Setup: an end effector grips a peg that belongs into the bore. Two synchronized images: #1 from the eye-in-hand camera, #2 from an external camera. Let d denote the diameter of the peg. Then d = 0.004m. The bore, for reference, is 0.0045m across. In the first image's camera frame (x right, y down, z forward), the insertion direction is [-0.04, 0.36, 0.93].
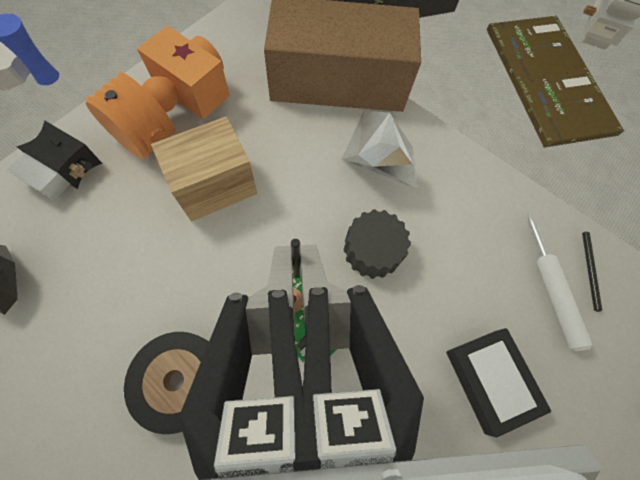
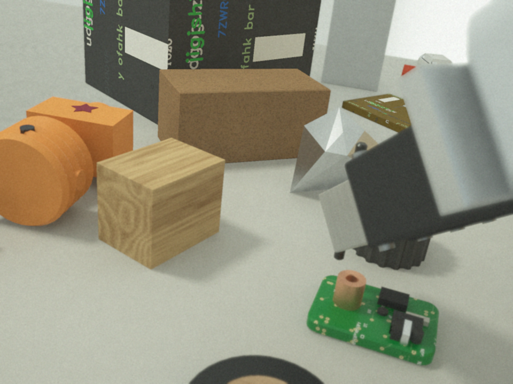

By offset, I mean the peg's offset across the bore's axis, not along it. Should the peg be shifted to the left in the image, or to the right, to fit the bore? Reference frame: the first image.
It should be shifted to the left.
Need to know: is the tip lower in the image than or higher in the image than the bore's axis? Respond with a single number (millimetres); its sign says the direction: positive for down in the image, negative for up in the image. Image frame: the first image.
-12
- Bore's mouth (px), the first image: (292, 298)
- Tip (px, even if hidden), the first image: (297, 274)
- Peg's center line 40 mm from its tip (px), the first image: (295, 249)
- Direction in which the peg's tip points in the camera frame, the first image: [-0.04, 0.36, 0.93]
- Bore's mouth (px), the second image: (352, 278)
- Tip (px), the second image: (338, 258)
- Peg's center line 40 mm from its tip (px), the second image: (358, 163)
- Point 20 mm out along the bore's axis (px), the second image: (362, 231)
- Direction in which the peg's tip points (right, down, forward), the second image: [-0.11, 0.89, 0.45]
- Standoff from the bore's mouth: 0 mm
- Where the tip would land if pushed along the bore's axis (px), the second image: (338, 259)
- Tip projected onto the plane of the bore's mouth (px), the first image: (297, 275)
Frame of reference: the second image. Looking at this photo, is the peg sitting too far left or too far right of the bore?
It's sitting too far left.
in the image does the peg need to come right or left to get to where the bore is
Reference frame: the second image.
right
